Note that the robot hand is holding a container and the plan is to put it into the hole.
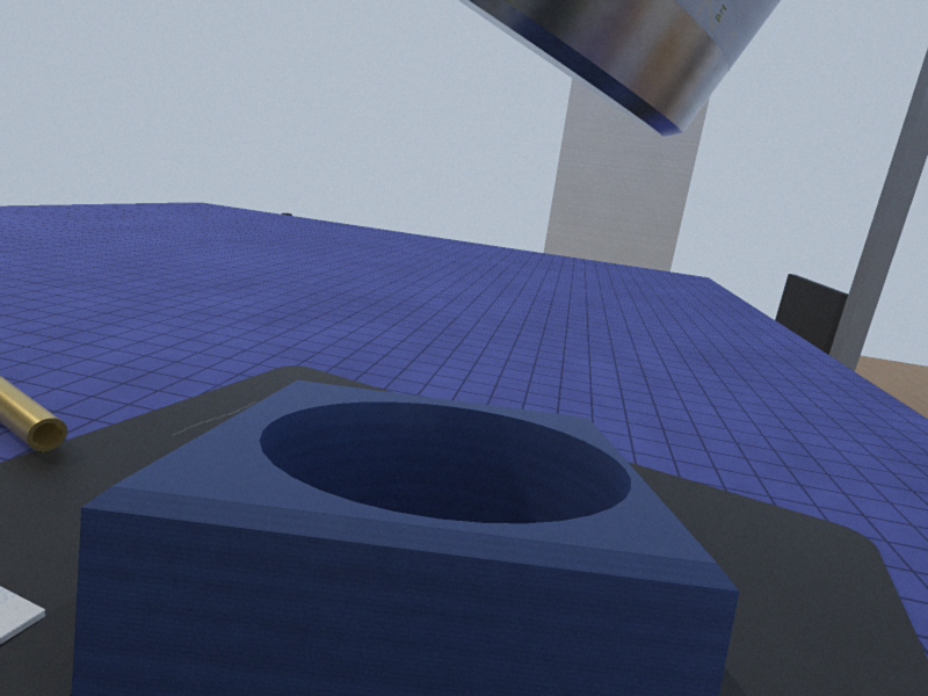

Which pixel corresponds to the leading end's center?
(526,44)

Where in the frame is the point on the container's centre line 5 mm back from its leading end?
(543,14)

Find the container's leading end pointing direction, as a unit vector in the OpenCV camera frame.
[-0.51, 0.75, 0.43]

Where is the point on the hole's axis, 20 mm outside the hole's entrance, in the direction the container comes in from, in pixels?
(462,337)

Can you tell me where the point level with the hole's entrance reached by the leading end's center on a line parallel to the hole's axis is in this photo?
(471,451)

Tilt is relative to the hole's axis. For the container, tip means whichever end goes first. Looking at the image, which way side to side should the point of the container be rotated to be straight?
Right

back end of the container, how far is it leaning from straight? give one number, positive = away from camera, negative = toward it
-21.4°
